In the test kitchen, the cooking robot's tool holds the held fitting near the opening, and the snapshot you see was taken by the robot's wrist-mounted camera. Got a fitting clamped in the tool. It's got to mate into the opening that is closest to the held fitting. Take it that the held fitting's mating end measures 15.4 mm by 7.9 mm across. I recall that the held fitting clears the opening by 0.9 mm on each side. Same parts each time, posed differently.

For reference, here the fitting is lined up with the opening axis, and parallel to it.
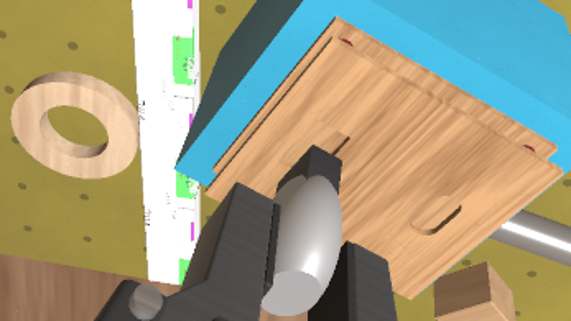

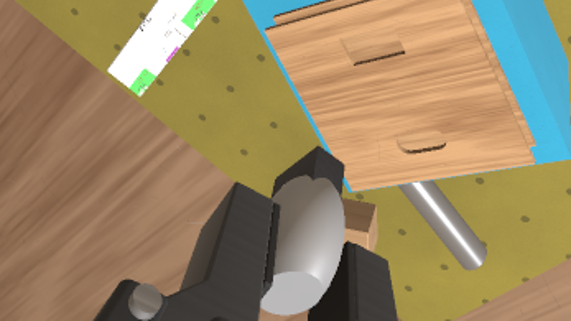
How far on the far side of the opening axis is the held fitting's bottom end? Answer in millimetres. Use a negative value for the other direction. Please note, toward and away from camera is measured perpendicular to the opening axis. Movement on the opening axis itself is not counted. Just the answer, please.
2.7
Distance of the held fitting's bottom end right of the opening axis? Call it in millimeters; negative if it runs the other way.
-2.5
